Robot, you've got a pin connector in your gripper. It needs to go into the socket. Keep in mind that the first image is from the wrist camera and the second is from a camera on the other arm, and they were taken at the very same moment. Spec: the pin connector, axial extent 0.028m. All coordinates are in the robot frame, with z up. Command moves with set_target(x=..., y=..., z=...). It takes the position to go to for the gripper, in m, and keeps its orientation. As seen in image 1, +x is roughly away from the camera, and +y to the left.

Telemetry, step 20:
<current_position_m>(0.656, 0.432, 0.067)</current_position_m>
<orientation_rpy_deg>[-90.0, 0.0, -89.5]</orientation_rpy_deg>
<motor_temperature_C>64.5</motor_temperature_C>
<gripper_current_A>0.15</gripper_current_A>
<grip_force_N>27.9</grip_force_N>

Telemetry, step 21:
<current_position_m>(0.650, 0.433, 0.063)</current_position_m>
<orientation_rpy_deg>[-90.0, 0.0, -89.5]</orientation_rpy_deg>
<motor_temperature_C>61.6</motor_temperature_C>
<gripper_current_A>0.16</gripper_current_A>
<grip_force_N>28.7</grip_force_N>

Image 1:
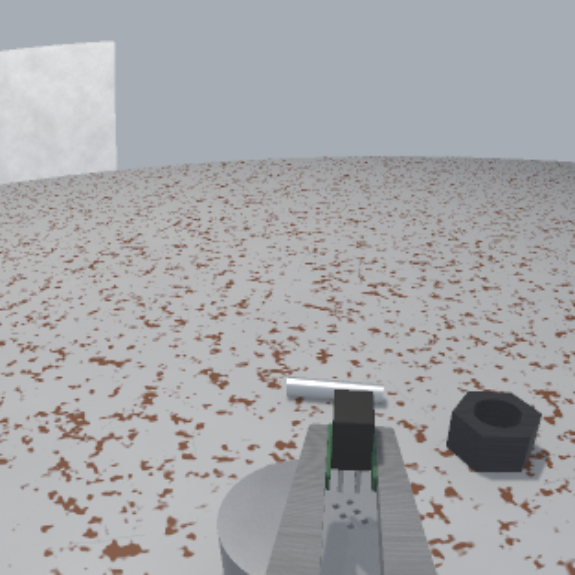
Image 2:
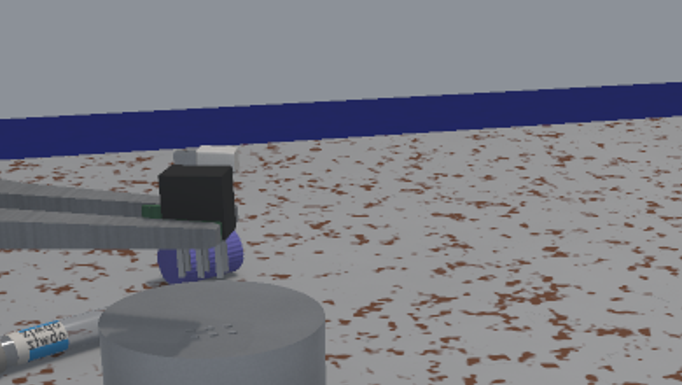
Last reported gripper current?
0.16 A
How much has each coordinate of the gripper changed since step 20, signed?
(-0.006, 0.001, -0.004)
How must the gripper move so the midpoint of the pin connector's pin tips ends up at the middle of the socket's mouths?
set_target(x=0.652, y=0.432, z=0.047)
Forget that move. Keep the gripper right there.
set_target(x=0.650, y=0.433, z=0.063)
